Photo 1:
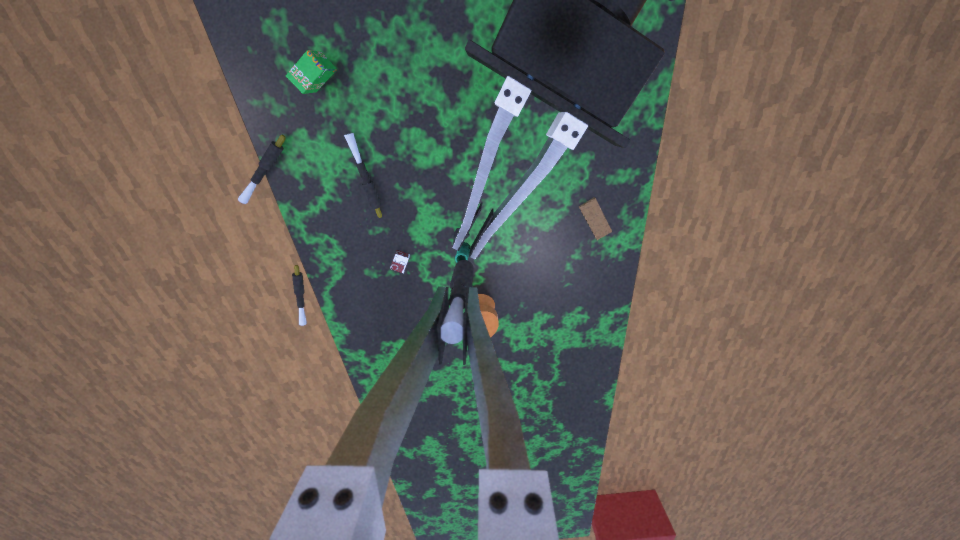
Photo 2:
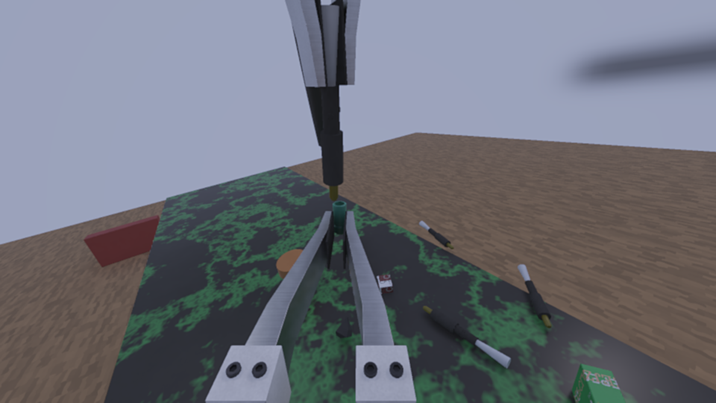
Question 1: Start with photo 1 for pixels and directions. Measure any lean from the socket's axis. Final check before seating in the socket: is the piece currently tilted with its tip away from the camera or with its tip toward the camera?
It is tilted with its tip 10.1° away from the camera.

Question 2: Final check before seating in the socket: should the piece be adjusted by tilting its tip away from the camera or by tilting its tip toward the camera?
It should be adjusted by tilting its tip 10.1° toward the camera.

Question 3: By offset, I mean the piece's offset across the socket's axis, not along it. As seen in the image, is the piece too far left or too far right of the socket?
Too far right

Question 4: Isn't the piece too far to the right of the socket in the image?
Yes

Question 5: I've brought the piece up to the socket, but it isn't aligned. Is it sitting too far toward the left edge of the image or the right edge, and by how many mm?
The right edge, 3.8 mm
